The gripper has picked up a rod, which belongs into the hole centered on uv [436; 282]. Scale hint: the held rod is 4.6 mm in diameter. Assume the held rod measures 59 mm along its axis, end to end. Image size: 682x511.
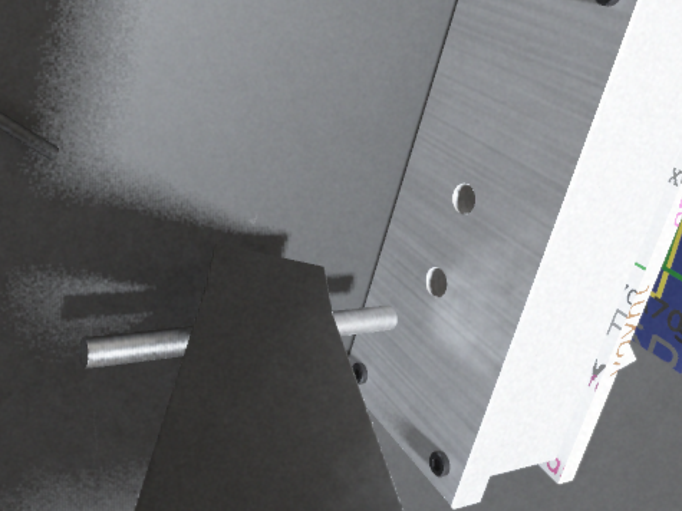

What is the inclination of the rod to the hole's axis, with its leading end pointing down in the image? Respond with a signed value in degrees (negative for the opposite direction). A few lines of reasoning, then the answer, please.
Leading end at (389, 317)
50 mm back along its center line: (143, 346)
If it were straight, that would be at (143, 338)
The difference has a component of 7.2 px down in the image
At about 6.57 px/mm, that's 7.2 / 6.57 = 1.1 mm
Its back end leans asin(1.1 / 50) = 1° that way, so its leading end points up in the image
So: -1
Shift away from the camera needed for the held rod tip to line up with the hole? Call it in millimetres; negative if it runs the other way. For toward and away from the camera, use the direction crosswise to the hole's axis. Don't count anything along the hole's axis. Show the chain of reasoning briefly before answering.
Leading end at (389, 317), hole at (436, 282)
Gap along the axis ≈ 6.1 mm
Pushed straight in, it lands at (413, 315)
Its miss has a component of 26.3 px farther from the camera
Scale that way ≈ 3.46 px/mm
Offset = 26.3 / 3.46 = 7.6 mm
So: -7.6
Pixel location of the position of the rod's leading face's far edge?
(381, 317)
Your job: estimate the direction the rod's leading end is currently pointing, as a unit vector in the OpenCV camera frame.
[0.84, 0.05, 0.54]
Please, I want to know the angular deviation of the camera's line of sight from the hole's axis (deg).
47°
